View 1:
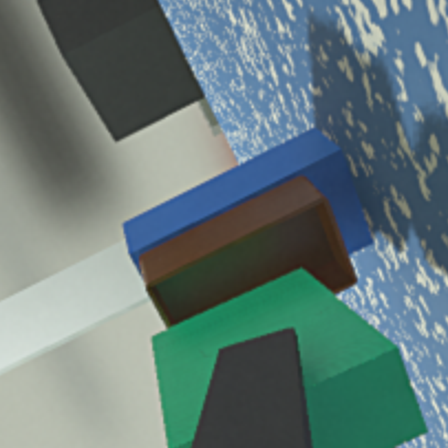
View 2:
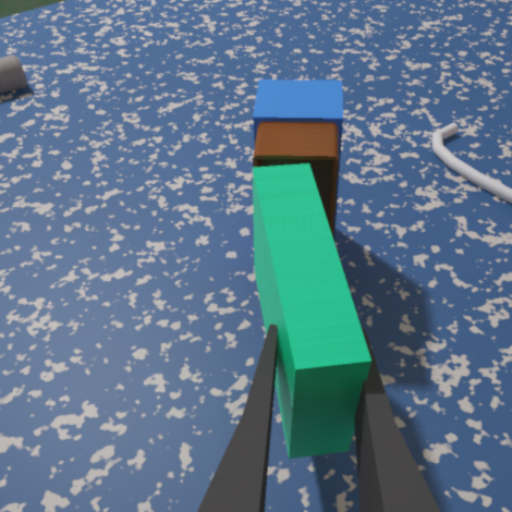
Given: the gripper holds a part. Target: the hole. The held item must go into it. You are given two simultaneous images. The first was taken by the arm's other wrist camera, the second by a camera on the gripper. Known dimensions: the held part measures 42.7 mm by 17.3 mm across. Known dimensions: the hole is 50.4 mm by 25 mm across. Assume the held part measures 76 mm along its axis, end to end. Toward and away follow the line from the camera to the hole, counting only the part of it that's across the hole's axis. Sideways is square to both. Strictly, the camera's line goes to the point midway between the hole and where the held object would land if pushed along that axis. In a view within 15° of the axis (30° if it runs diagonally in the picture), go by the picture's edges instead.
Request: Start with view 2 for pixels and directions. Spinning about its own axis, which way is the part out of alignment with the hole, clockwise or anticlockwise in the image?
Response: It's out clockwise.
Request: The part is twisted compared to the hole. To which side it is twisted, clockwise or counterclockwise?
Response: Clockwise
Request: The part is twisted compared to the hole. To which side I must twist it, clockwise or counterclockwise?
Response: Counterclockwise
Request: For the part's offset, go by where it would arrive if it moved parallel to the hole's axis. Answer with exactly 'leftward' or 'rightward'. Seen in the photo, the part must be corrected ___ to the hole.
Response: rightward
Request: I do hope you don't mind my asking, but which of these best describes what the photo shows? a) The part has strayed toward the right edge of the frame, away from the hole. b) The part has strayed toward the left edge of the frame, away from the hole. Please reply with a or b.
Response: b
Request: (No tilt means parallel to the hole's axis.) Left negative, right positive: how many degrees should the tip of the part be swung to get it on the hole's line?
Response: 12°
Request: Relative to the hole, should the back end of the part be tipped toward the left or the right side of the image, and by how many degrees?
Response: Toward the left side, 12 degrees
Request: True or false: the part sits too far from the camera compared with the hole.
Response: False
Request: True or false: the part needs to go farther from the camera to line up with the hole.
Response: True
